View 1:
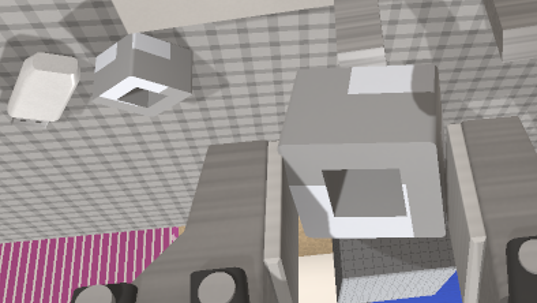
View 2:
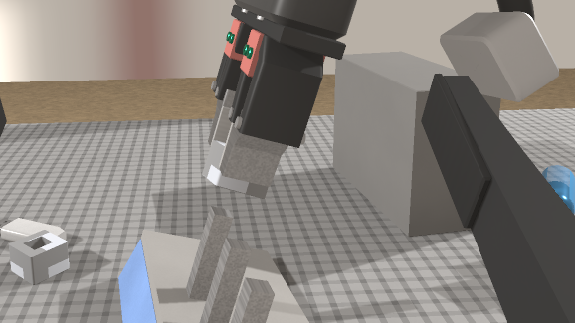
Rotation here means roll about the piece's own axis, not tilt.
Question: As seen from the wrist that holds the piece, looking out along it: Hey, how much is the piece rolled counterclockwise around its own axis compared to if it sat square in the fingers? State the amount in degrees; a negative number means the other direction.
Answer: 4.7
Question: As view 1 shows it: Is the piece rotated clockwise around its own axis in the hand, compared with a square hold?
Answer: No
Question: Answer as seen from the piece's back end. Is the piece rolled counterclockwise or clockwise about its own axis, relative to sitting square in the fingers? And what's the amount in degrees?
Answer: 4.7 degrees counterclockwise
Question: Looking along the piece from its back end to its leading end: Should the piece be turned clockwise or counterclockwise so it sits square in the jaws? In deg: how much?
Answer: 4.7 degrees clockwise
